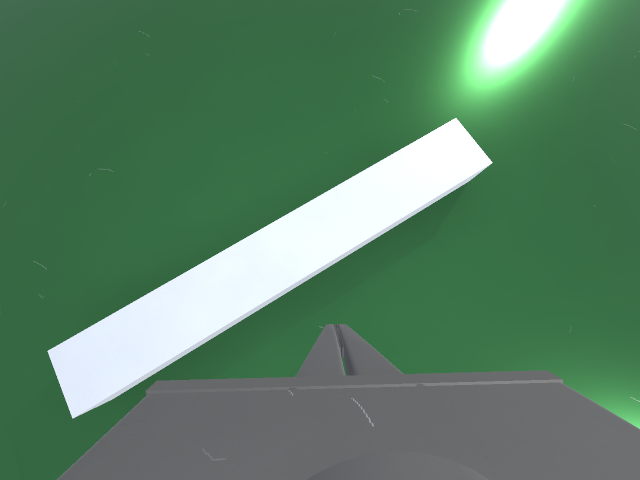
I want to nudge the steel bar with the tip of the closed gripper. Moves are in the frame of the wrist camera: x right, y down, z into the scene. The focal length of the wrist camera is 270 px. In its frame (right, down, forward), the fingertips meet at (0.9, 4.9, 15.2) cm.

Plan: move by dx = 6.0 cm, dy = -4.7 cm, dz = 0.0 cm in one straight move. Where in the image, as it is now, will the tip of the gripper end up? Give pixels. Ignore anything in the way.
(441, 243)

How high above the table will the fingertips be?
2.5 cm

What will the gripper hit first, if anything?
Nothing

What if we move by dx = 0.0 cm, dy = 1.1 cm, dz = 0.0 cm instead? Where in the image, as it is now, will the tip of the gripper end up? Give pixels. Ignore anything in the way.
(335, 346)

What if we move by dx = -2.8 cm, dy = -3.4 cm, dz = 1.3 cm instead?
(289, 265)

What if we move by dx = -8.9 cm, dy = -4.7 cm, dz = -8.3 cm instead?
(5, 249)

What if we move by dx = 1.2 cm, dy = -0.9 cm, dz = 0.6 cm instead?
(355, 309)

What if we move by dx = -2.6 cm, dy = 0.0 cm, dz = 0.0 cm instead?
(290, 327)

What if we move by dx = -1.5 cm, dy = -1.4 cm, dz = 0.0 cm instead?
(308, 302)
